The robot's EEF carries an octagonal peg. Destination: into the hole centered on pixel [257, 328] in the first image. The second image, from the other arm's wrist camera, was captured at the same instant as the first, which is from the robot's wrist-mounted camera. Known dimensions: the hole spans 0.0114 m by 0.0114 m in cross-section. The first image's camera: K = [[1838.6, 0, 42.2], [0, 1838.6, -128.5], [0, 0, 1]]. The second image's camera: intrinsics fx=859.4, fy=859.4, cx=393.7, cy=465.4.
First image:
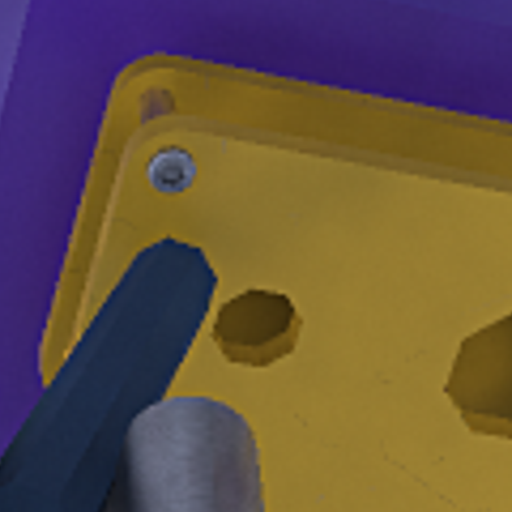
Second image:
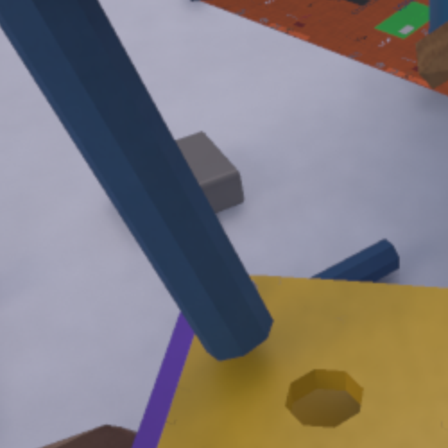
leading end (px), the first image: (173, 280)
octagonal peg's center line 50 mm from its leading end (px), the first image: (74, 450)
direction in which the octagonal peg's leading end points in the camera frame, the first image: [0.27, -0.13, 0.95]
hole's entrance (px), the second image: (324, 397)
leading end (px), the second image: (240, 336)
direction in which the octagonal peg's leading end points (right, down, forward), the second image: [0.33, 0.67, 0.67]
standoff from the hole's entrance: 4 mm
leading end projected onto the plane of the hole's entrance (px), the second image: (244, 356)
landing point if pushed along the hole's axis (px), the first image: (169, 262)
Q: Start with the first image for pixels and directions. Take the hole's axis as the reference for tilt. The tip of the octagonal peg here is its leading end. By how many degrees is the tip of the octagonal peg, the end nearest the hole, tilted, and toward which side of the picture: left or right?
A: 15° to the right
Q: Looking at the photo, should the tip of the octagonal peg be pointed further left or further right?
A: It should be pointed further left.
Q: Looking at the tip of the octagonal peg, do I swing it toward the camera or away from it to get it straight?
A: Toward
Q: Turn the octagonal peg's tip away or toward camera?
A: toward
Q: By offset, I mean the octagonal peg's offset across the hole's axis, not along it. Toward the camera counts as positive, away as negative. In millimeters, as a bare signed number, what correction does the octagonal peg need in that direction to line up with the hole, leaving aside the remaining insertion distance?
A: -13
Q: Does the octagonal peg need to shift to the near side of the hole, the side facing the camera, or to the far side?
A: far
